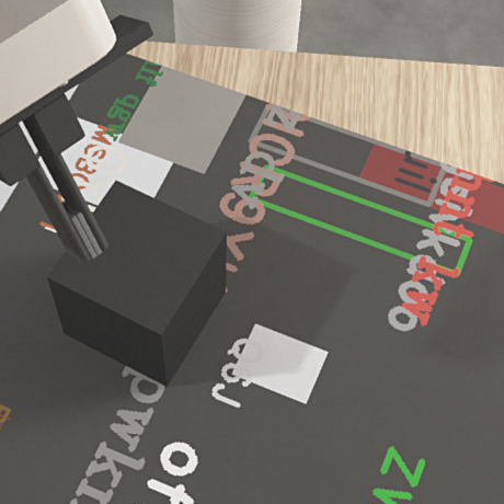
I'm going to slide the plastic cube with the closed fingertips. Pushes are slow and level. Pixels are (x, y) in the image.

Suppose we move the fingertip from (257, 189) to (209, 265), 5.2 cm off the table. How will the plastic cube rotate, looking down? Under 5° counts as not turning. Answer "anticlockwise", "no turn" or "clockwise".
clockwise
